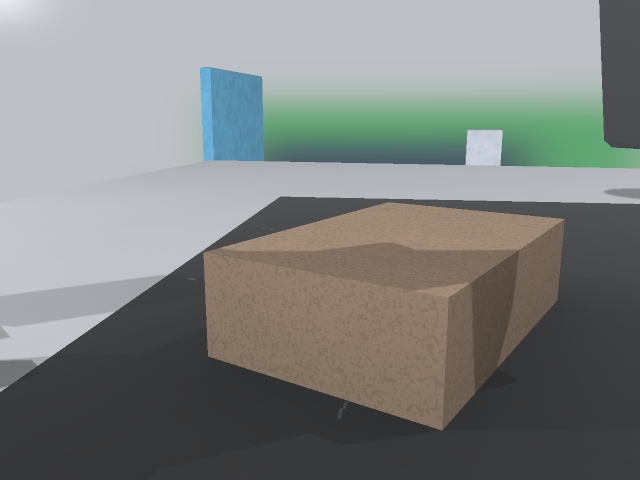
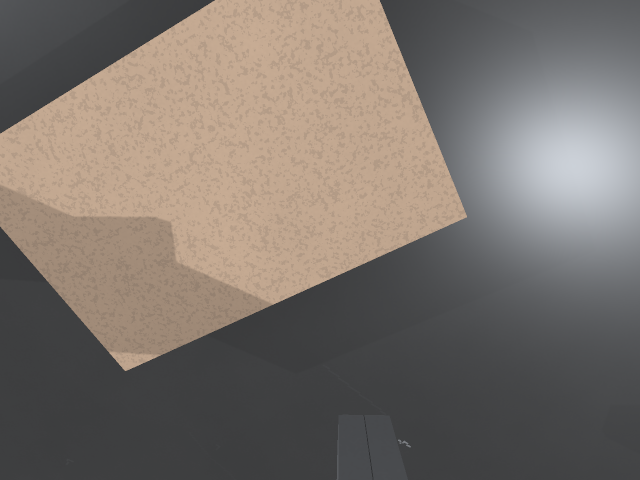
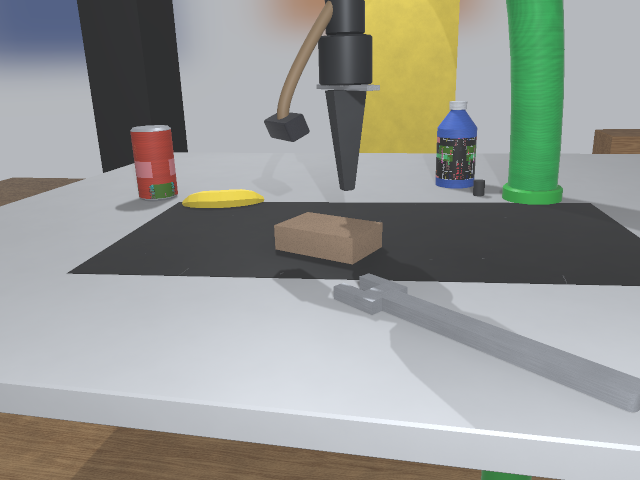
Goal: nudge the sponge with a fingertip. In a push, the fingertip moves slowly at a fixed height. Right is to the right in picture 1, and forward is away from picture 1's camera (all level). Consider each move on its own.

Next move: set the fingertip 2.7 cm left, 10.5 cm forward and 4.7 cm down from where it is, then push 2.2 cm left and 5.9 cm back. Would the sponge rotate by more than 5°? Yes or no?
No

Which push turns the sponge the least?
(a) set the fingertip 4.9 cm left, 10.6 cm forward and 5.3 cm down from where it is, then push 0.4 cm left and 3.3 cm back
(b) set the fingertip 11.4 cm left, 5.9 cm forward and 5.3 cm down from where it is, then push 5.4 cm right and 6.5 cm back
(a)

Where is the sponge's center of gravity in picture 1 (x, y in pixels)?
[406, 279]

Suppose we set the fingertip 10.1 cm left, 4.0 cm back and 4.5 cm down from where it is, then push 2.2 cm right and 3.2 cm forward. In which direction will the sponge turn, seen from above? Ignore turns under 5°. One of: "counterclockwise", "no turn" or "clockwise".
no turn

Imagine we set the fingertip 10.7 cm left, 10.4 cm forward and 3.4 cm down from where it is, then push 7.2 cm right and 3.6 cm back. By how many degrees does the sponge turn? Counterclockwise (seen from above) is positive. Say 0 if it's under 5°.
-26

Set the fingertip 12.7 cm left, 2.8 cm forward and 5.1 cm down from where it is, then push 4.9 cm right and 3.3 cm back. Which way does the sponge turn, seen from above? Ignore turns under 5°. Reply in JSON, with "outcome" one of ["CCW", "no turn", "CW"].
{"outcome": "CCW"}

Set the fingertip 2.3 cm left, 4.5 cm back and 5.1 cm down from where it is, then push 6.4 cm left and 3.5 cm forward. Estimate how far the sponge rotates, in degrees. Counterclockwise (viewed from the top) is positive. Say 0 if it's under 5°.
-34

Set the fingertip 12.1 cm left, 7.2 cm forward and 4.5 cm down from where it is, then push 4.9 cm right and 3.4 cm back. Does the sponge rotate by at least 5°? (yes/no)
no

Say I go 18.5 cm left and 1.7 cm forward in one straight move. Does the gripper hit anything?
No

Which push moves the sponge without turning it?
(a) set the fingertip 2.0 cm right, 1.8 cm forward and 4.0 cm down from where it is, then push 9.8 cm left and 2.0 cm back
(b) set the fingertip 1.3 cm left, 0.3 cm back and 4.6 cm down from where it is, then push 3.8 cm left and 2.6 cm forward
(b)
